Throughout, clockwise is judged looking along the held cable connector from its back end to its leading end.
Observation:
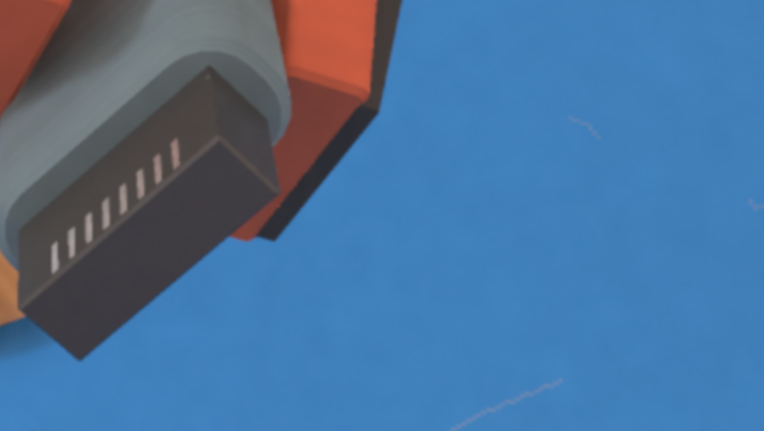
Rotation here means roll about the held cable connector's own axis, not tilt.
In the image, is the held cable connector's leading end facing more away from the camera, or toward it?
toward
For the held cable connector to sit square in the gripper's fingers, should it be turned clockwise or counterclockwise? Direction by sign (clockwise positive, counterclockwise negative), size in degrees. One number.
25.9
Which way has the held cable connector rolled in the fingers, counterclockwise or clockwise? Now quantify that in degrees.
counterclockwise, 25.9°
